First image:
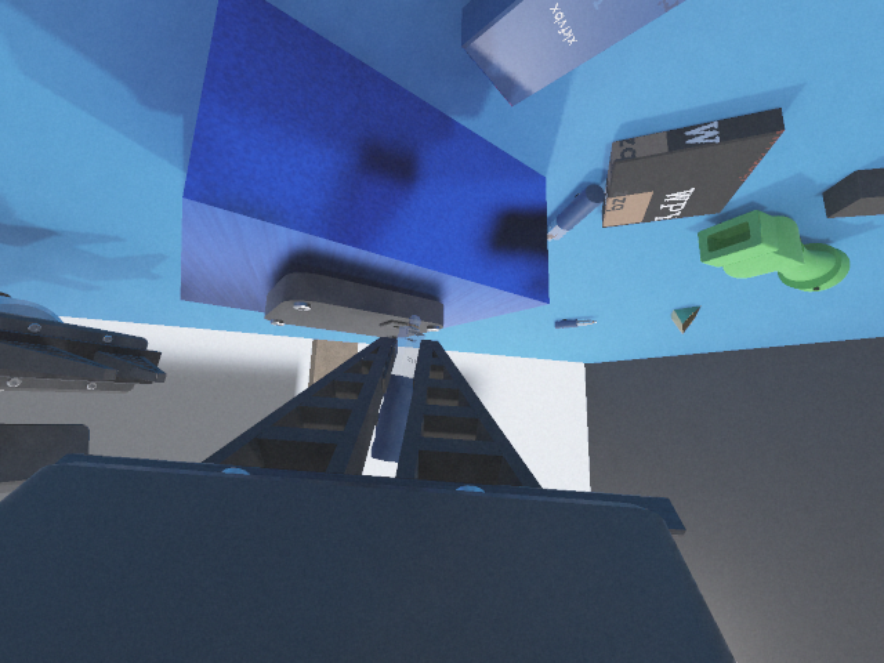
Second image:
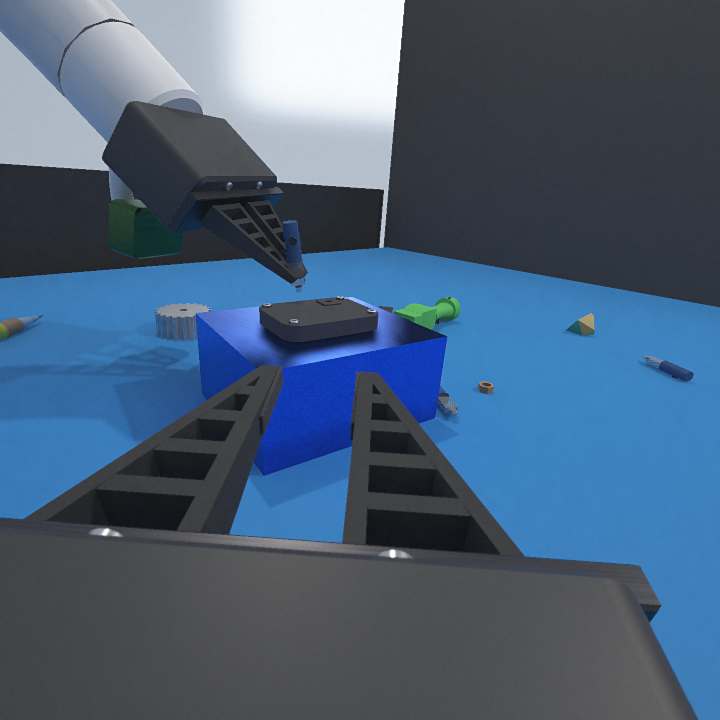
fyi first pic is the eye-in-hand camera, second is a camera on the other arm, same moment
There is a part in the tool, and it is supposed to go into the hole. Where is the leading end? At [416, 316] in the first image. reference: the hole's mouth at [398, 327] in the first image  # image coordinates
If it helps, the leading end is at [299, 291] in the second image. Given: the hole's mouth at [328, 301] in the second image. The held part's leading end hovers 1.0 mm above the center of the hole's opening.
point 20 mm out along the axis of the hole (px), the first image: [396, 379]
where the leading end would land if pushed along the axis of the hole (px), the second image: [299, 293]
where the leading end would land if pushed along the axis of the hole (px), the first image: [416, 313]
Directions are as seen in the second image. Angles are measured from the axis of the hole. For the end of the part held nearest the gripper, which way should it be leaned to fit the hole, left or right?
right
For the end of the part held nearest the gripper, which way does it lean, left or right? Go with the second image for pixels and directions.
left
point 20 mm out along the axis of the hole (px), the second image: [329, 268]
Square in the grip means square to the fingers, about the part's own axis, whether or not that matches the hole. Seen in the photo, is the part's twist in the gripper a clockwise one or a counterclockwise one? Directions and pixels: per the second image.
It's a counterclockwise twist.
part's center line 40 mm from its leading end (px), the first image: [388, 446]
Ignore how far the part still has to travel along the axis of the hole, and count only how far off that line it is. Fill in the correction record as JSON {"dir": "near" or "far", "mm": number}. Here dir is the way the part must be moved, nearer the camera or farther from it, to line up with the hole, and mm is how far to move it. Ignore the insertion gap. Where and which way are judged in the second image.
{"dir": "near", "mm": 17.1}
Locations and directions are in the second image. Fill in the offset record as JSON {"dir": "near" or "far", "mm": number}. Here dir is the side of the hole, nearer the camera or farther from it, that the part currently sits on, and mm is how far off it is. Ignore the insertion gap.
{"dir": "far", "mm": 17.1}
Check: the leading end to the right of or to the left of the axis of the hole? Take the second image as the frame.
left
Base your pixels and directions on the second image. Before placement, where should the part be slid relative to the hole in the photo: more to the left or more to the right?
It should be slid more to the right.
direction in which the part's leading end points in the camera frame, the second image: [0.06, 0.87, 0.48]
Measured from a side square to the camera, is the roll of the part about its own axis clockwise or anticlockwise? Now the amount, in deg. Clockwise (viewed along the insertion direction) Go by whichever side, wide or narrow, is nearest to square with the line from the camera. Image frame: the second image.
Hard to tell from this view: somewhere between 42° clockwise and 27° anticlockwise. I'd look again from closer, or from another side.
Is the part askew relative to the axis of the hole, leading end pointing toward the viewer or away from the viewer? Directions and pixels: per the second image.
away
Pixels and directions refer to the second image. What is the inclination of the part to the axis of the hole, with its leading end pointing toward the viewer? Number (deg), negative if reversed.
-6
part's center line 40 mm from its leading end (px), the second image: [290, 228]
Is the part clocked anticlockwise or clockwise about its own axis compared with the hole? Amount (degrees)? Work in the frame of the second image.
Unclear from this view: somewhere between 44° clockwise and 10° clockwise. I'd look again from closer, or from another side.
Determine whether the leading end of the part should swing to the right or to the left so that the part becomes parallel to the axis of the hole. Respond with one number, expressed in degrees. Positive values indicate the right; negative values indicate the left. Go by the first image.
-9
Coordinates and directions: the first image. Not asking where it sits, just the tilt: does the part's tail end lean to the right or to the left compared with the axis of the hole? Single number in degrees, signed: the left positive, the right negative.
9
